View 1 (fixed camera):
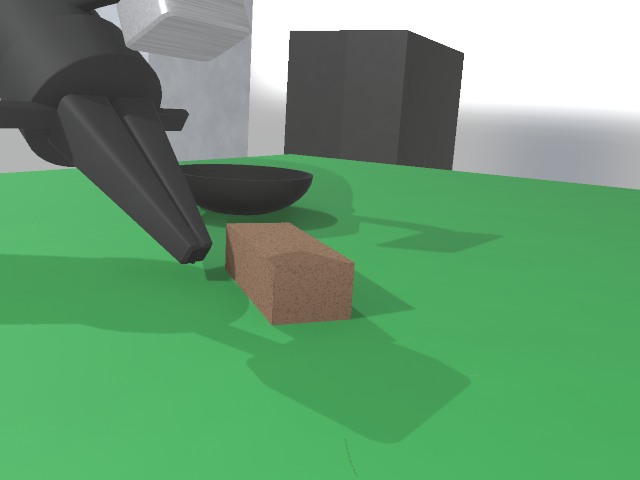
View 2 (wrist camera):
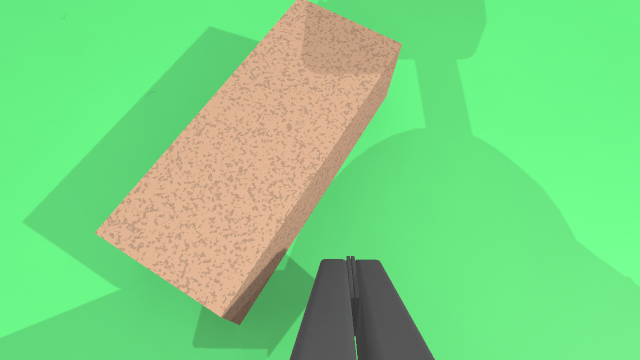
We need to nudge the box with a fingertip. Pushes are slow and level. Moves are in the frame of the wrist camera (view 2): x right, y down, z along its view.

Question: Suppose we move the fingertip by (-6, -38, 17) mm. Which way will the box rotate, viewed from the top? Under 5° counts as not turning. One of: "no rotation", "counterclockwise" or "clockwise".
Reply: counterclockwise

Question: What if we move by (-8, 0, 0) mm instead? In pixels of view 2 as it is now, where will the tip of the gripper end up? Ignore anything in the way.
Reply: (319, 274)

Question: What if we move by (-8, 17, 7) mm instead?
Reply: (317, 329)

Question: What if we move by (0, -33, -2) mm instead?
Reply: (349, 147)
